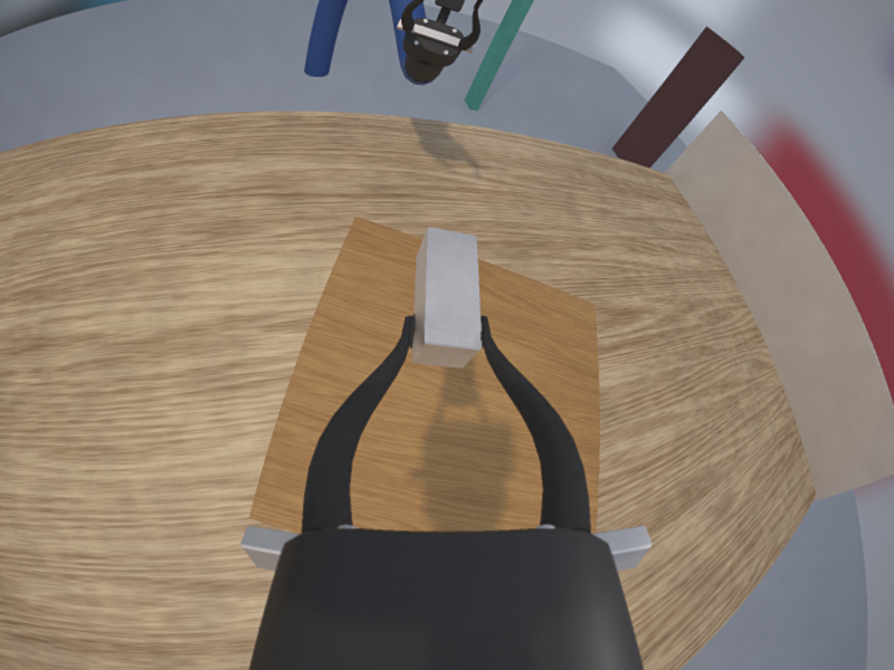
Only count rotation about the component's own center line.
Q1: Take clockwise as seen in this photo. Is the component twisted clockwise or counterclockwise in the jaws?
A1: Clockwise
